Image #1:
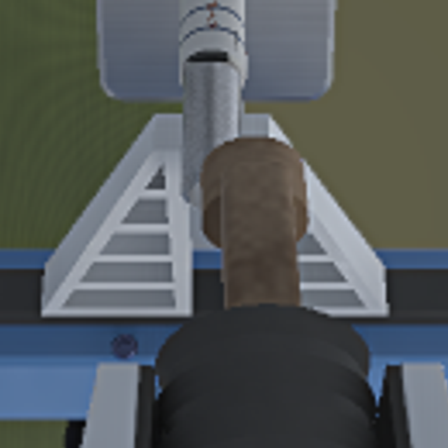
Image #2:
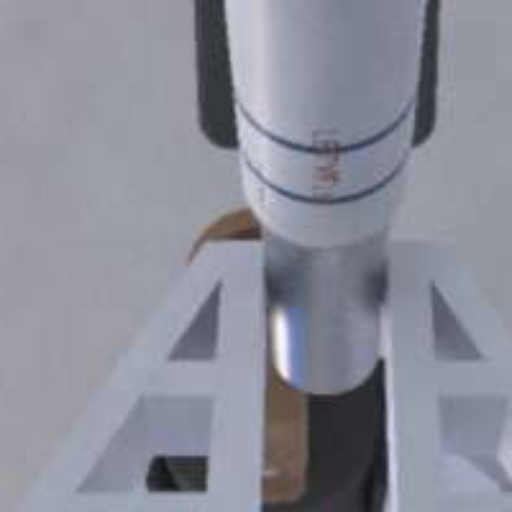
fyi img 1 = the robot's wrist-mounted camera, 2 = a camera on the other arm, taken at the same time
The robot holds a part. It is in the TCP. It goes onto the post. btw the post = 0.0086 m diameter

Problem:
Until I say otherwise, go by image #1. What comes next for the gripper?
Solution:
Move the part 5.6 mm left and 10.3 mm away from the camera. Then push it straight on.
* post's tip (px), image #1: (211, 196)
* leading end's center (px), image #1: (252, 171)
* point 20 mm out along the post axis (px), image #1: (209, 313)
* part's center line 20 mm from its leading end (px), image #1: (259, 295)
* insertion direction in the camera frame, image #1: [0.00, -0.75, 0.66]
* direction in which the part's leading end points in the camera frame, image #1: [-0.02, -0.75, 0.66]
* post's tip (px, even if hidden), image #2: (325, 351)
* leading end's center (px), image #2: (262, 270)
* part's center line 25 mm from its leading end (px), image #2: (268, 389)
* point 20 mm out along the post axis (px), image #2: (325, 445)
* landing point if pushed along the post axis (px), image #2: (259, 239)
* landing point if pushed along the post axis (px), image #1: (251, 143)

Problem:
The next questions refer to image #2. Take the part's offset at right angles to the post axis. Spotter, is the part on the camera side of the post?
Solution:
No
